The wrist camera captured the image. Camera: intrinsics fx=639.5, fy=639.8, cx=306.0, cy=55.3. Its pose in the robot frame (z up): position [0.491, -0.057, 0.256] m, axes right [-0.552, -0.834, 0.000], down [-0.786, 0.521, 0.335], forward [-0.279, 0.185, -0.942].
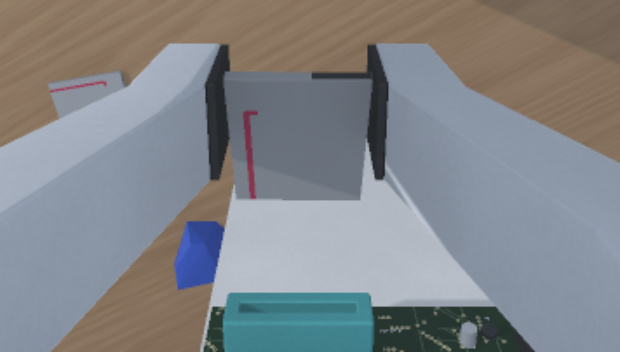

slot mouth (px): (298, 306)
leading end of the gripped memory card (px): (298, 196)
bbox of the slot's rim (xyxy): [239, 302, 357, 311]
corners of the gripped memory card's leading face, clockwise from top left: (237, 191), (359, 192), (360, 201), (236, 200)
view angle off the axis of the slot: 49°
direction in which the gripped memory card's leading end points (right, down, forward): [-0.01, 0.75, 0.66]
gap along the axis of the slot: 28.7 mm
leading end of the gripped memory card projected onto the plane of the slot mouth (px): (298, 315)
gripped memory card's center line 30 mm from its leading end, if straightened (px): (297, 50)
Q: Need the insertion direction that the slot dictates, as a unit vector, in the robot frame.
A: [-0.83, 0.55, 0.00]
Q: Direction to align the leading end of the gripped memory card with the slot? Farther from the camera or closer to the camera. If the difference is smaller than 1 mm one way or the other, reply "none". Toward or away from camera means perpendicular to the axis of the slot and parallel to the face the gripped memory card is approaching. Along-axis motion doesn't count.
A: farther
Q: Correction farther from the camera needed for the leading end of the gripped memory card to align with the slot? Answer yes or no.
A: yes
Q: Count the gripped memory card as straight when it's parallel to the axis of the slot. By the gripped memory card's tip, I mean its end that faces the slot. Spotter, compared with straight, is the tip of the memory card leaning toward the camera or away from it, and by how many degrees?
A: Away from the camera, 21°
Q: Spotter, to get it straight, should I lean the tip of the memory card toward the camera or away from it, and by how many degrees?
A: Toward the camera, 21°
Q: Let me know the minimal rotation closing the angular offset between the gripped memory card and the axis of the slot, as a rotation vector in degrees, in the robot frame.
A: [12, 18, 0]
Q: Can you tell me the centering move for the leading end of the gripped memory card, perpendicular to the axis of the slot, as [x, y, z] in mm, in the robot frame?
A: [0.0, 0.1, -2.5]
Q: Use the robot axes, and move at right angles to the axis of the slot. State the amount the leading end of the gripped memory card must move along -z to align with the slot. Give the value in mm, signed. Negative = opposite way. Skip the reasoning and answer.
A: 2.5
